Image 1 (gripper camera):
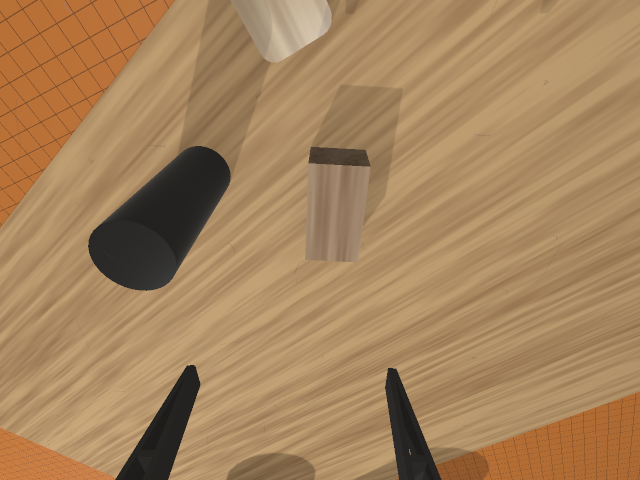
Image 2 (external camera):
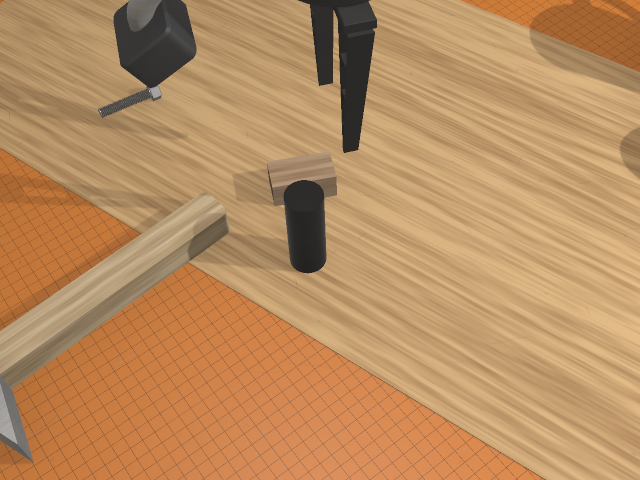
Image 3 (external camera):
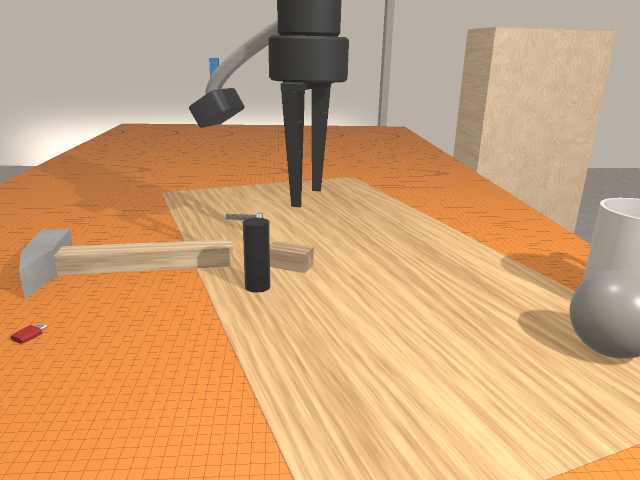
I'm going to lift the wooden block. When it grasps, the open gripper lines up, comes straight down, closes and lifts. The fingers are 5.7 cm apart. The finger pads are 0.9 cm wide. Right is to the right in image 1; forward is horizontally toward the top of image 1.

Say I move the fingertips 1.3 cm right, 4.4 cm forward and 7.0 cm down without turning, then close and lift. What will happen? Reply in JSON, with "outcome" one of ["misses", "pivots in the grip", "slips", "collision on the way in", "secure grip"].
{"outcome": "secure grip"}

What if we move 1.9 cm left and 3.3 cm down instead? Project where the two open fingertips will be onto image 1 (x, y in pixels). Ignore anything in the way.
(176, 300) and (324, 302)

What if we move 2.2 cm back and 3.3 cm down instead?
(233, 340) and (369, 342)

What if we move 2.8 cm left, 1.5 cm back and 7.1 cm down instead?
(193, 271) and (306, 272)
